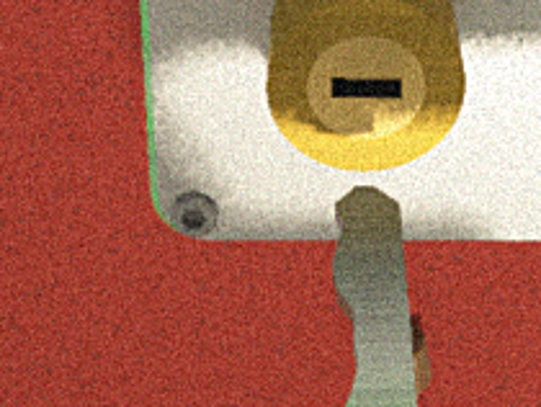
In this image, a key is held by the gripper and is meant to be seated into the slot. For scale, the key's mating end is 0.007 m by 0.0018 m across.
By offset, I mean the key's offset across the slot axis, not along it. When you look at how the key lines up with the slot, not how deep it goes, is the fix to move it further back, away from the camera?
No
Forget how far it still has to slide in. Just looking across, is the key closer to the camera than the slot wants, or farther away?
farther away
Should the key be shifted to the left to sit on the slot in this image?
No
